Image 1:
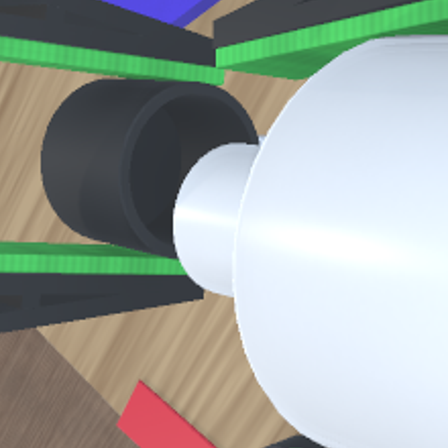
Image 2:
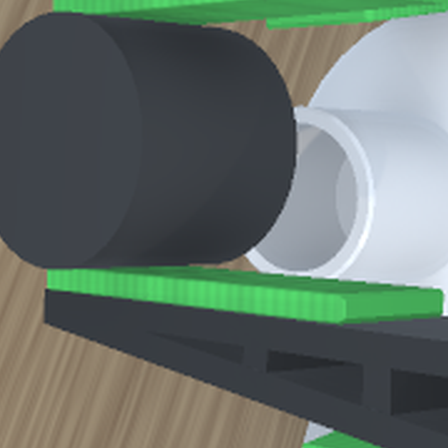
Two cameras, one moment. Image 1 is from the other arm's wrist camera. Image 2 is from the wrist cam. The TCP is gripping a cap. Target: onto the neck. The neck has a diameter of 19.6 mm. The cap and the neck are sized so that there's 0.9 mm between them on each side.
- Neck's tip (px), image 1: (230,218)
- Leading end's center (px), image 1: (194,172)
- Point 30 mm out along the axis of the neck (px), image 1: (100,195)
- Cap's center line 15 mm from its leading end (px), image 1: (133,163)
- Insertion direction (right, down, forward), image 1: [0.63, 0.16, -0.76]
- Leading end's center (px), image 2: (206,146)
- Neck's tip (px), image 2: (295,197)
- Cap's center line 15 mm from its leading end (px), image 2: (99,142)
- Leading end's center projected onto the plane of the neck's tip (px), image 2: (278,148)
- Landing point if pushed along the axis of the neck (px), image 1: (249,180)
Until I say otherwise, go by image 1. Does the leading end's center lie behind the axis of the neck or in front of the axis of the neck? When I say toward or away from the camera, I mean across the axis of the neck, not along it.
Behind
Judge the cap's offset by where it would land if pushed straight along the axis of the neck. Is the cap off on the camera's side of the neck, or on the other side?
the other side
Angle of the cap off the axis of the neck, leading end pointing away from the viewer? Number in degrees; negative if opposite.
-2
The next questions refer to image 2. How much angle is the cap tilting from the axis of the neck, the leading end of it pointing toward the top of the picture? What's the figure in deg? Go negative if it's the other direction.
0
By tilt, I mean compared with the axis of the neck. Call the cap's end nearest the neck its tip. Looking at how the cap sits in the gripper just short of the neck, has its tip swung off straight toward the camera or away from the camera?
Its tip has swung 2° toward the camera.
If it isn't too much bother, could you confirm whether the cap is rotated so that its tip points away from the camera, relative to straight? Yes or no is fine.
No
